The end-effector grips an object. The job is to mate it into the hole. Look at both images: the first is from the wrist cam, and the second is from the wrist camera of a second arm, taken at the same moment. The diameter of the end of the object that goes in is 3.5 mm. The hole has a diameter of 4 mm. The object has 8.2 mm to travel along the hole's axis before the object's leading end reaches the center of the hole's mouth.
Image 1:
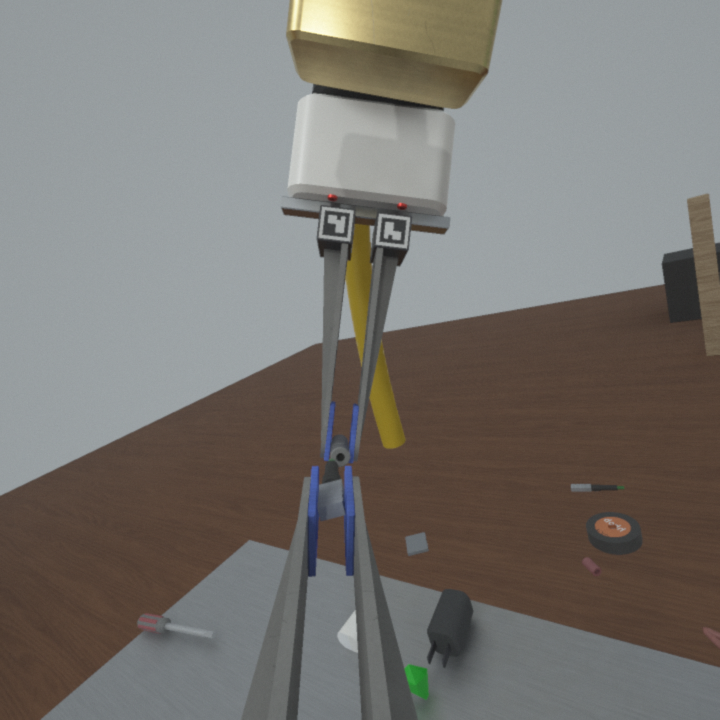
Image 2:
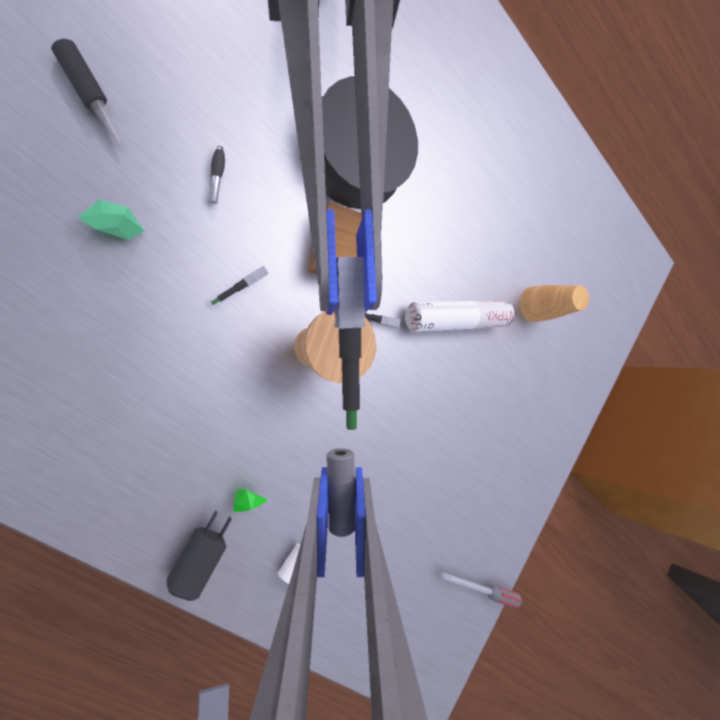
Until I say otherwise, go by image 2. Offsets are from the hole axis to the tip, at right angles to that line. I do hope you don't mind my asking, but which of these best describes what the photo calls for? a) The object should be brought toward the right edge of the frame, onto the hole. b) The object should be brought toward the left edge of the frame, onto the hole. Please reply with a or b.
b
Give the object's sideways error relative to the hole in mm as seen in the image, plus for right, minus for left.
+3.9 mm
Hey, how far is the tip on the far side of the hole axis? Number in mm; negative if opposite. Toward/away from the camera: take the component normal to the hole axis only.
0.4
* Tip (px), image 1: (331, 462)
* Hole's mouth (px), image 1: (340, 457)
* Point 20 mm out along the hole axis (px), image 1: (341, 470)
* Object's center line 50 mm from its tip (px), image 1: (331, 506)
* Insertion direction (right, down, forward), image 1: [-0.06, -0.05, 1.00]
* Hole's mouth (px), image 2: (340, 453)
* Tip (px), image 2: (351, 428)
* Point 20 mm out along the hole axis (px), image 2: (339, 393)
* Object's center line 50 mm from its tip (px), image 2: (348, 271)
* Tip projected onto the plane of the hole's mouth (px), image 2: (352, 452)
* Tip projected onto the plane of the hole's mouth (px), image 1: (331, 457)
